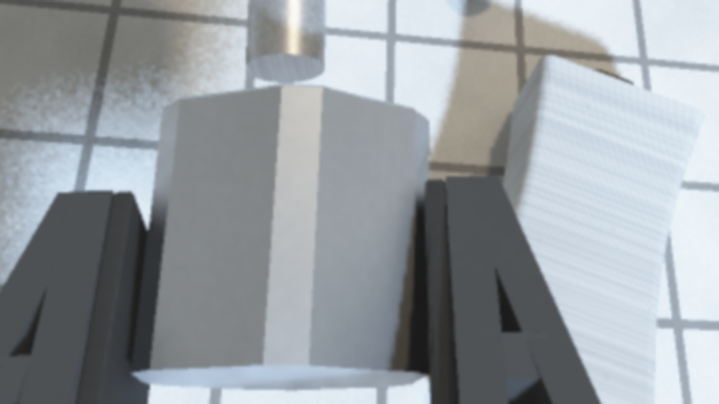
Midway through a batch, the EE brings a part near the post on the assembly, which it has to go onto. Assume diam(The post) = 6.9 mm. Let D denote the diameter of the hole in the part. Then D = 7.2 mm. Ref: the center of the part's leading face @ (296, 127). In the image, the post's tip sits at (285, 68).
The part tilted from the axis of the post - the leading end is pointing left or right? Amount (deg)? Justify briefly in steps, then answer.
Leading end at (296, 127)
10 mm back along its center line: (289, 252)
If it were straight, that would be at (294, 251)
The difference has a component of 5.1 px left
At about 13.04 px/mm, that's 5.1 / 13.04 = 0.4 mm
Its tail end leans asin(0.4 / 10) = 2° that way, so its leading end points right
=> 2 degrees right
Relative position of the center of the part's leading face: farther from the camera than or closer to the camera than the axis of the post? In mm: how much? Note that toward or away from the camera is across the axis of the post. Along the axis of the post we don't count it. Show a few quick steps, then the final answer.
Leading end at (296, 127), post at (285, 68)
Gap along the axis ≈ 6.1 mm
Pushed straight on, it lands at (298, 57)
Its miss has a component of 11.5 px closer to the camera
Scale that way ≈ 4.39 px/mm
Offset = 11.5 / 4.39 = 2.6 mm
=> 2.6 mm closer
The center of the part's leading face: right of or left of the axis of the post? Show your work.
Leading end at (296, 127), post at (285, 68)
Gap along the axis ≈ 6.1 mm
Pushed straight on, it lands at (298, 57)
Its miss has a component of 12.3 px right
Scale that way ≈ 11.82 px/mm
Offset = 12.3 / 11.82 = 1.0 mm
=> Right
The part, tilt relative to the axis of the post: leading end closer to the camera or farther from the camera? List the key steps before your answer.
If it were straight, the part would be seen about 71° from end-on
It's seen about 73° from end-on
Its tail end leans 73 - 71 = 2° farther from the camera, so its leading end points closer to the camera
=> Closer
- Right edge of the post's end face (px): (325, 69)
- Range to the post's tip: 9.4 cm
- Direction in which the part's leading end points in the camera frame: [-0.01, -0.89, 0.45]
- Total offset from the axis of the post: 2.8 mm
